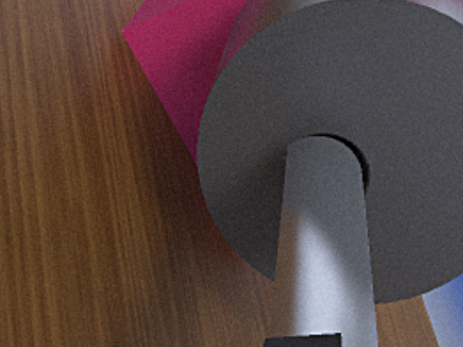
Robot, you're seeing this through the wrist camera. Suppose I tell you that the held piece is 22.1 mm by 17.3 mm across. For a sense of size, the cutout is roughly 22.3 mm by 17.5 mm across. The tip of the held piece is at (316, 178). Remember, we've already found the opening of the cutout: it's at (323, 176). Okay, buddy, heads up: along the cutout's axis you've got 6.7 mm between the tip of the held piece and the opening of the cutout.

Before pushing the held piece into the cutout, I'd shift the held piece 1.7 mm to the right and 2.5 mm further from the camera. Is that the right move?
Not yet. Turn the held piece 21° anticlockwise, as seen from its tail end. Then make that move, and guide it straight in.
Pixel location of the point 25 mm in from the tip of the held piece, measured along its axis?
(316, 224)
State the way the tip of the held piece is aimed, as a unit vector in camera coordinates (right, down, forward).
[-0.03, -0.40, 0.92]
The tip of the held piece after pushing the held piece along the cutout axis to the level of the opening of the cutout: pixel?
(316, 167)
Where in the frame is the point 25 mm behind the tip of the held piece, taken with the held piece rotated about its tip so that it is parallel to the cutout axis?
(316, 225)
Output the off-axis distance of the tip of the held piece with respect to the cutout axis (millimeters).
3.0
